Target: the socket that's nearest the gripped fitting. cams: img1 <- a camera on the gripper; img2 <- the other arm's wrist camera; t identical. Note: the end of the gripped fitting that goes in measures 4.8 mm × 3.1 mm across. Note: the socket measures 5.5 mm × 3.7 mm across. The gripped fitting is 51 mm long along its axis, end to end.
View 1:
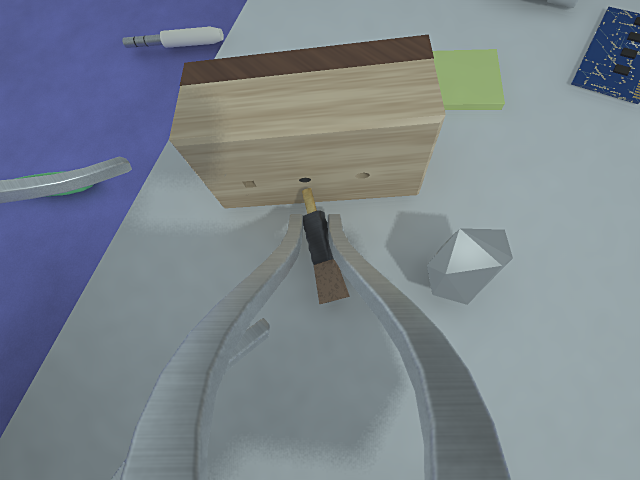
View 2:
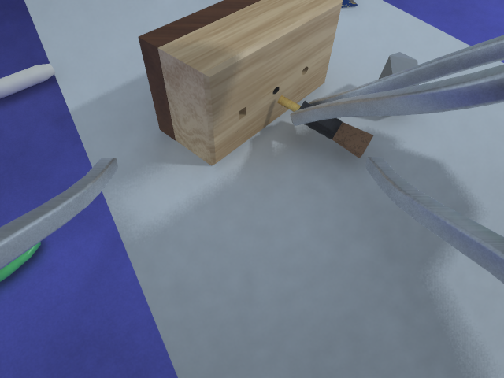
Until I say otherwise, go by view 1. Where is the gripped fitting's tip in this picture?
(306, 190)
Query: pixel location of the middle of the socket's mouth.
(305, 180)
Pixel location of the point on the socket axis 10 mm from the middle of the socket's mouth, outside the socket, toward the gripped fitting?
(305, 199)
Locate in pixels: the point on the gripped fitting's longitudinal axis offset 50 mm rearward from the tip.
(333, 297)
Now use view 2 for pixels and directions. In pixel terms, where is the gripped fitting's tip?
(279, 98)
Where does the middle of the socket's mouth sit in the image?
(276, 90)
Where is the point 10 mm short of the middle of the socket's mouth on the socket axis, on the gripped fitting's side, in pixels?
(291, 98)
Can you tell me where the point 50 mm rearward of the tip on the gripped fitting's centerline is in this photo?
(364, 145)
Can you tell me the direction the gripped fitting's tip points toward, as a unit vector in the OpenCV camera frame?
[-0.85, -0.51, 0.15]
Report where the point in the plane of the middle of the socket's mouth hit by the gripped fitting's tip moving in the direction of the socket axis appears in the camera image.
(275, 96)
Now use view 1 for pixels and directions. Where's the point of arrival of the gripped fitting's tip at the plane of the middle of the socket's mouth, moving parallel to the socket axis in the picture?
(306, 184)
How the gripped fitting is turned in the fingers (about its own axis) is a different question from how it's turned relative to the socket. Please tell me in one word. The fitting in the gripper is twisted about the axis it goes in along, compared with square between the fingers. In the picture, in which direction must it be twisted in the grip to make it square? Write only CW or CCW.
CW
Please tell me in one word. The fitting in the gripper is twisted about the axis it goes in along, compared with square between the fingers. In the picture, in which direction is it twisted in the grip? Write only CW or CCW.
CCW
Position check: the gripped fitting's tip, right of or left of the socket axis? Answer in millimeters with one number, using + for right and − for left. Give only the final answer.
+0.6
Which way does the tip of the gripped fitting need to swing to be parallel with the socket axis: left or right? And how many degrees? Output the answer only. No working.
right, 13°
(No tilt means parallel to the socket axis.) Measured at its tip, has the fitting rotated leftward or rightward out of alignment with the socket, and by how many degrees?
Leftward, 13°
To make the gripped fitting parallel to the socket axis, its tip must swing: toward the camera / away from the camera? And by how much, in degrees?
away, 10°
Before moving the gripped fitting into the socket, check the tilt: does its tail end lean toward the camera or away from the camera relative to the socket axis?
away
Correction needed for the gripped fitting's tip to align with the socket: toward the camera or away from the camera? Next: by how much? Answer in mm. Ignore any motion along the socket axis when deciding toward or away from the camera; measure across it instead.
toward, 3.9 mm
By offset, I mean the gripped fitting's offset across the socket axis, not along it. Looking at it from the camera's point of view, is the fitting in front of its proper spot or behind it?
behind
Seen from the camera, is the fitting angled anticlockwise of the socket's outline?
Yes
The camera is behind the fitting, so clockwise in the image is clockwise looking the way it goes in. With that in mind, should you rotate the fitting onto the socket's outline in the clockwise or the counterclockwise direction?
Rotate it in the clockwise direction.
